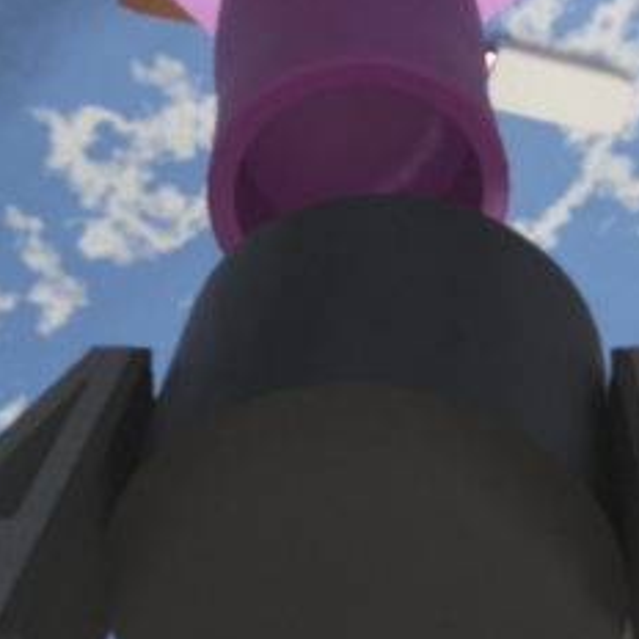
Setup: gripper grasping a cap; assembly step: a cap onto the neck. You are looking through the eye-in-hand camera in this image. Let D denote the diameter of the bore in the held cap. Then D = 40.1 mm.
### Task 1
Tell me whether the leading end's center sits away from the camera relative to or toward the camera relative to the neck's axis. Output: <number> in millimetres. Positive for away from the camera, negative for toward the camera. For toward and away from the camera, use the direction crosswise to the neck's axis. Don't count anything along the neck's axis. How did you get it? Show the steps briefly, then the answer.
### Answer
Leading end at [393, 376], neck at [360, 197]
Gap along the axis ≈ 32.6 mm
Pushed straight on, it lands at [379, 216]
Its miss has a component of 20.1 px away from the camera
Scale that way ≈ 6.86 px/mm
Offset = 20.1 / 6.86 = 2.9 mm
=> 2.9
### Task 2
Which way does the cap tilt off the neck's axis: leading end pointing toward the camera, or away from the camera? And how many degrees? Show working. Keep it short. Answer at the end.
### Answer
If it were straight, the cap would be seen about 37° from end-on
It's seen about 38° from end-on
Its back end leans 38 - 37 = 1° away from the camera, so its leading end points toward the camera
=> 1° toward
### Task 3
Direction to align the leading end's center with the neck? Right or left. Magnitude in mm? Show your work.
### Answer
Leading end at [393, 376], neck at [360, 197]
Gap along the axis ≈ 32.6 mm
Pushed straight on, it lands at [379, 216]
Its miss has a component of 17.5 px right
Scale that way ≈ 7.87 px/mm
Offset = 17.5 / 7.87 = 2.2 mm
=> 2.2 mm left
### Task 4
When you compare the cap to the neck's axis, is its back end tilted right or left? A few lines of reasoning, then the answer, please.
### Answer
Leading end at [393, 376]
20 mm back along its center line: [374, 518]
If it were straight, that would be at [405, 516]
The difference has a component of 31.1 px left
At about 11.11 px/mm, that's 31.1 / 11.11 = 2.8 mm
Its back end leans asin(2.8 / 20) = 8° that way, so its leading end points right
=> Left
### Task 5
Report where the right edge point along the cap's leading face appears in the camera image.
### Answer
[605, 374]
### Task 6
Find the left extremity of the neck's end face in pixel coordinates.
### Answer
[212, 210]
